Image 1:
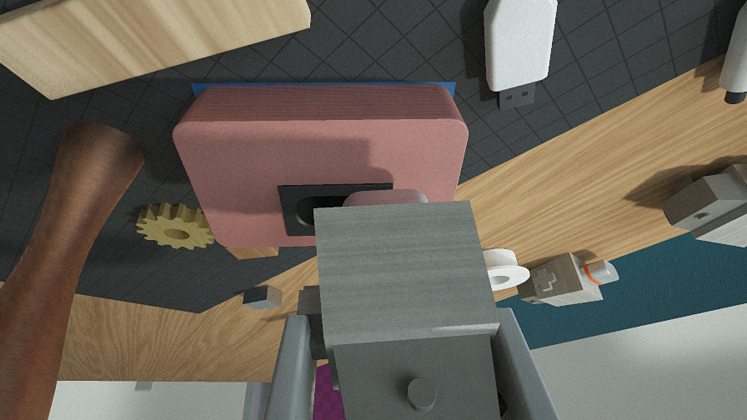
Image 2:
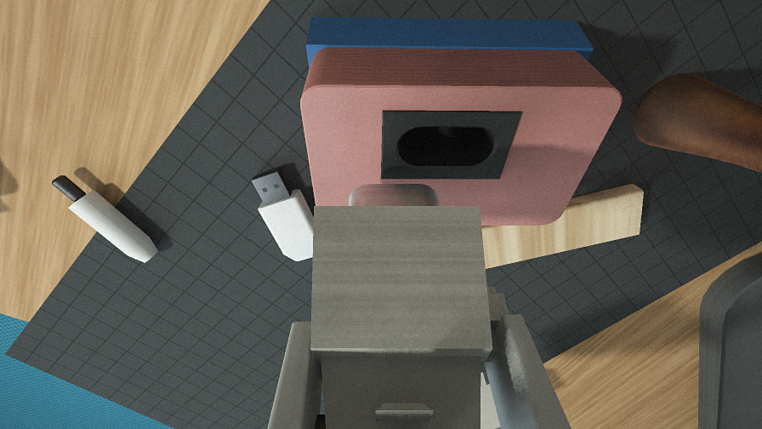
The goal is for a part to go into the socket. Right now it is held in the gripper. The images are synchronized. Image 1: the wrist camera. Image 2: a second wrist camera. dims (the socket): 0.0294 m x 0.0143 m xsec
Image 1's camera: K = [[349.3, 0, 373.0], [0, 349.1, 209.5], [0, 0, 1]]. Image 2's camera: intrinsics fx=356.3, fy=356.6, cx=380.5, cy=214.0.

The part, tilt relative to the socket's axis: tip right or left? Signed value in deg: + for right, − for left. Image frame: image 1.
-1

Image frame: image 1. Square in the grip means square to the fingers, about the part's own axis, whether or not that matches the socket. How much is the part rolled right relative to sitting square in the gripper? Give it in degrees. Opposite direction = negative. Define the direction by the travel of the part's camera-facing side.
0

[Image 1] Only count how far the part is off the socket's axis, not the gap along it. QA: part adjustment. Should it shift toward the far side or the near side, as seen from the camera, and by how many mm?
Far side, 11.4 mm

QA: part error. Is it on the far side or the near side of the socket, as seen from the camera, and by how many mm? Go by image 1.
Near side, 11.4 mm

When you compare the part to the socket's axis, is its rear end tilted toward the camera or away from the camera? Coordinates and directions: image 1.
toward

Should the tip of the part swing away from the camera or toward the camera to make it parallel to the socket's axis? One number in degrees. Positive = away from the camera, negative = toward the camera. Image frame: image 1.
-2

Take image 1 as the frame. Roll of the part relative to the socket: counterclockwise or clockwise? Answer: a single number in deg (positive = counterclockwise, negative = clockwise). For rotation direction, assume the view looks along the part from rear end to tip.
1

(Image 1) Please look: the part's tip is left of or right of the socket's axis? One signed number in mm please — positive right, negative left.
16.2
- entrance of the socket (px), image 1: (337, 212)
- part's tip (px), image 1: (384, 204)
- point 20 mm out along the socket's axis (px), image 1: (336, 254)
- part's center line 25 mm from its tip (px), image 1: (394, 263)
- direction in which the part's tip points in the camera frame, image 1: [-0.08, -0.65, 0.76]
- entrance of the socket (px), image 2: (446, 149)
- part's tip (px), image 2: (393, 197)
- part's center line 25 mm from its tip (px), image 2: (395, 265)
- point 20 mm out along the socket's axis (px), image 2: (457, 192)
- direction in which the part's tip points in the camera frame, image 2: [0.00, -0.73, 0.68]
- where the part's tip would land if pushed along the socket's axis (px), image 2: (392, 178)
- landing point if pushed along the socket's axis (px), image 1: (382, 186)
